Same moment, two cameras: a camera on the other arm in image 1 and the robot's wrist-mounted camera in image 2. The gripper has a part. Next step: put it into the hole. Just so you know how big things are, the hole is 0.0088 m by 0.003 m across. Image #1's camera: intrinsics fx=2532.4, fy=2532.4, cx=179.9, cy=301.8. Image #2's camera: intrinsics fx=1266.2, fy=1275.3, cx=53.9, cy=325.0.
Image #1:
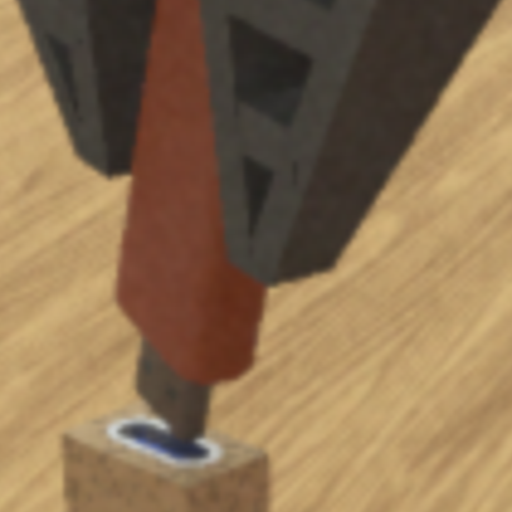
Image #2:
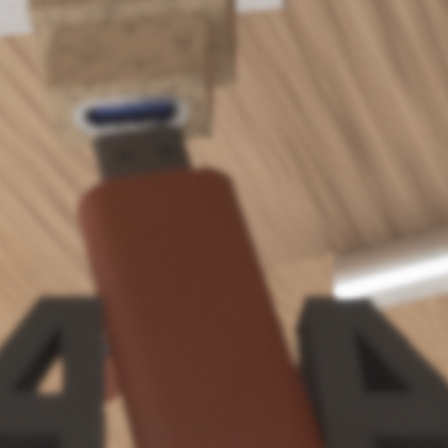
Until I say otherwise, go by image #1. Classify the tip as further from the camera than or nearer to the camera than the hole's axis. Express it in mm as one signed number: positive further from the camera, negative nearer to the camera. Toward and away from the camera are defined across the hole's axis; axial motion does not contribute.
-0.4
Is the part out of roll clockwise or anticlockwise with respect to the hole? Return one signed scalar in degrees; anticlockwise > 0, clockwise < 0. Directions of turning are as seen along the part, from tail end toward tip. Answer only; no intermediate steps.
-12
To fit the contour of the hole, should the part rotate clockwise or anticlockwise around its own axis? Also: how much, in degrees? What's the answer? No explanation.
Anticlockwise, 12°
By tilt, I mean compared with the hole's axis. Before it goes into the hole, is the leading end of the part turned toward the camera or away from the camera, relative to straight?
away
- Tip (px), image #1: (168, 412)
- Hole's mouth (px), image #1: (163, 442)
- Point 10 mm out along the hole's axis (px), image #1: (158, 317)
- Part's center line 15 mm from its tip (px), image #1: (197, 240)
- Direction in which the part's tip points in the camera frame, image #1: [-0.14, 0.83, 0.54]
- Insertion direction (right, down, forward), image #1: [0.04, 0.93, 0.37]
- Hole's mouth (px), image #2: (130, 114)
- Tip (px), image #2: (136, 135)
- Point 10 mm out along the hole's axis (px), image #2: (125, 203)
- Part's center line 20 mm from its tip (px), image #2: (189, 317)
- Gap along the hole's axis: 2.6 mm
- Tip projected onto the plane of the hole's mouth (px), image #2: (137, 113)
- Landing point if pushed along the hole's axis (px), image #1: (169, 444)
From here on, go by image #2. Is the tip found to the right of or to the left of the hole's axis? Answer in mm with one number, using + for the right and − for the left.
0.6
